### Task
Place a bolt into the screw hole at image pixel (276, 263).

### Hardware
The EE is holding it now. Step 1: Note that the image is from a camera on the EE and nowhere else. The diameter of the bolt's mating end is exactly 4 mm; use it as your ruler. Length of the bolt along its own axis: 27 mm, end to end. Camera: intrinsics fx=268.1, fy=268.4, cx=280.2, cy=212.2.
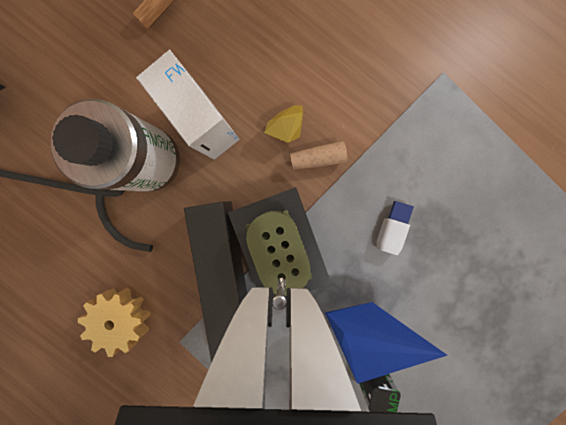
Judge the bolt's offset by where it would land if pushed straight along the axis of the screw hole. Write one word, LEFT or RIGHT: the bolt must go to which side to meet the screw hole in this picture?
LEFT
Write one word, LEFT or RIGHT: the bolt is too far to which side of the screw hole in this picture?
RIGHT
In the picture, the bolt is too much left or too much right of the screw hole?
Too much right
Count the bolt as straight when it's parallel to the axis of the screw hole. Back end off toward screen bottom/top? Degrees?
Toward screen bottom, 2°
